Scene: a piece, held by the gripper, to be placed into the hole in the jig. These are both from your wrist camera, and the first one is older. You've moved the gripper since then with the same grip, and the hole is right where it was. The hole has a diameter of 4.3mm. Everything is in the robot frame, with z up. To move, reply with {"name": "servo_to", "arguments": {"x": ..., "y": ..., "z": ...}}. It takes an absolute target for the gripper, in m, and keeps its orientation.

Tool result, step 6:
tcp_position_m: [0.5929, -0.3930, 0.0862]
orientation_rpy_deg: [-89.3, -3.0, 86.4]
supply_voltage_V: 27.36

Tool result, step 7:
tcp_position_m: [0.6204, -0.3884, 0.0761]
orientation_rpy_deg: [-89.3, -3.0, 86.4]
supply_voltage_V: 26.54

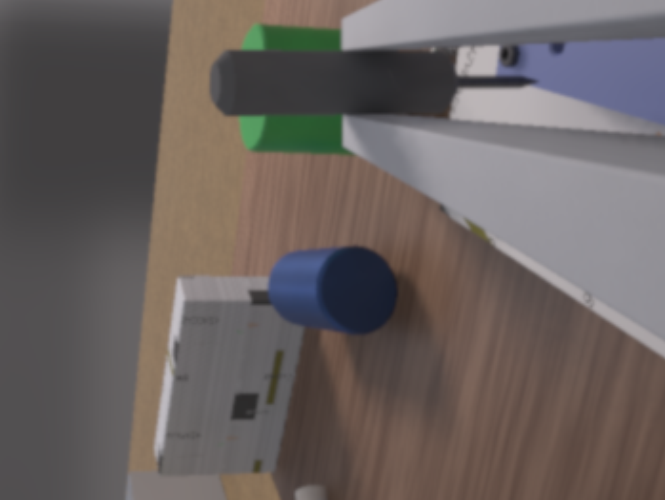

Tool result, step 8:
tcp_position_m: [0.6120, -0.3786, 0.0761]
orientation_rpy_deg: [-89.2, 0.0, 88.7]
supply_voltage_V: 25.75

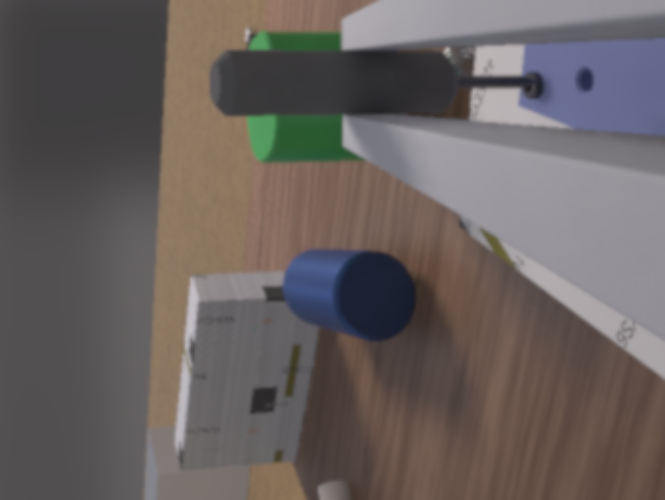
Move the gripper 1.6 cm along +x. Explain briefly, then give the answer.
Now at [0.6120, -0.3786, 0.0761]
Move by [0.0160, 0.0000, 0.0000]
x: 0.6120 + 0.0160 = 0.6280
y: -0.3786 + 0.0000 = -0.3786
z: 0.0761 + 0.0000 = 0.0761
Answer: {"name": "servo_to", "arguments": {"x": 0.6280, "y": -0.3786, "z": 0.0761}}

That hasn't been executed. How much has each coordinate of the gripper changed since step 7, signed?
[-0.0084, 0.0098, 0.0000]
